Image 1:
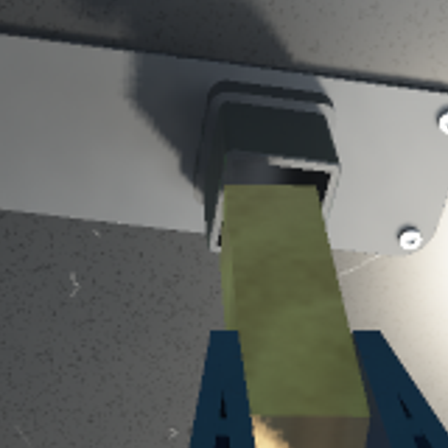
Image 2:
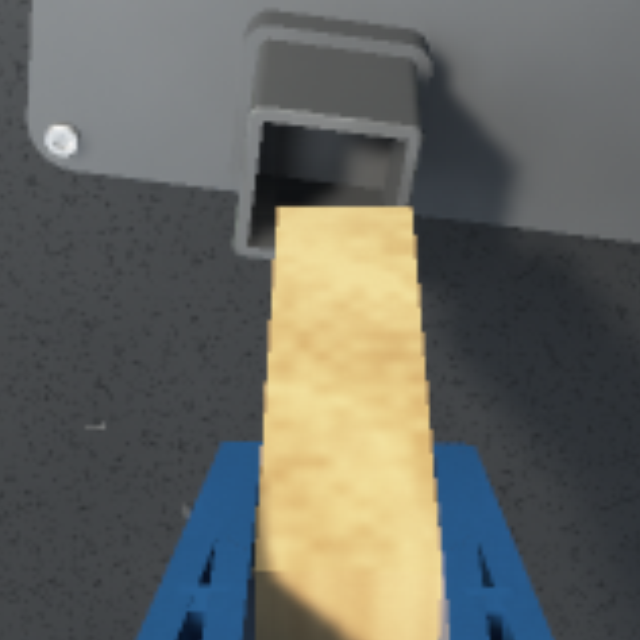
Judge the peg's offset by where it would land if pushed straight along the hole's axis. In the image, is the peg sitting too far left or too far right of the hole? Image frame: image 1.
Left
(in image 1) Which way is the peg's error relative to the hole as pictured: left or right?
Left
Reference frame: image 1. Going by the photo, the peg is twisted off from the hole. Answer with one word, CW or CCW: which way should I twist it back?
CW
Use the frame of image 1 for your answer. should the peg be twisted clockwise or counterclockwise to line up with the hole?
clockwise
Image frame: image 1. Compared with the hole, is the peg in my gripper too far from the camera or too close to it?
It's too close to the camera.
